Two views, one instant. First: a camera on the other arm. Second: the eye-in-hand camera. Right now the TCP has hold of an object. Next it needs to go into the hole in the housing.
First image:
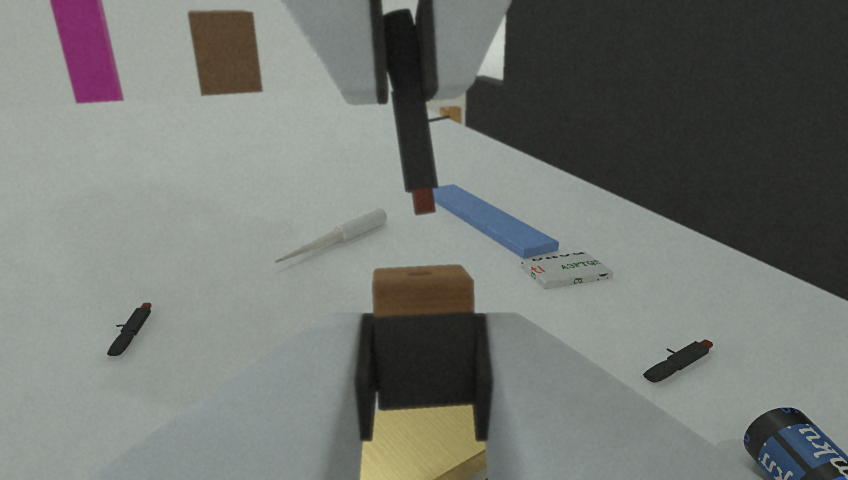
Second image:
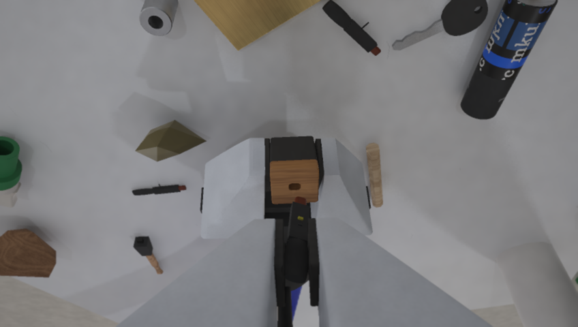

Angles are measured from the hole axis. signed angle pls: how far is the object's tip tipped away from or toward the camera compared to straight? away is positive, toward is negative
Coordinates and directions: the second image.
+10.8°
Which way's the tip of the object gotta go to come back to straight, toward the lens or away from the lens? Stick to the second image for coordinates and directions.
Toward
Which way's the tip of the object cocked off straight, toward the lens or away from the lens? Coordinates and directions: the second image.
Away
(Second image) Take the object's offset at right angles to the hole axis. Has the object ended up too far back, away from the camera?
No
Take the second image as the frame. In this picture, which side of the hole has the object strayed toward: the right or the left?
It has strayed toward the right.
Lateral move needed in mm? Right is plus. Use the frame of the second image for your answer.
-2 mm
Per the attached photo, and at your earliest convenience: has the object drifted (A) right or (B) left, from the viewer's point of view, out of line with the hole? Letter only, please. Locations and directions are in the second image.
A
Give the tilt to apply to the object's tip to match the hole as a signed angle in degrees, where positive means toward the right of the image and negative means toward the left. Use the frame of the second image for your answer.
-4.8°
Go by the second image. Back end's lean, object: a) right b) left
b
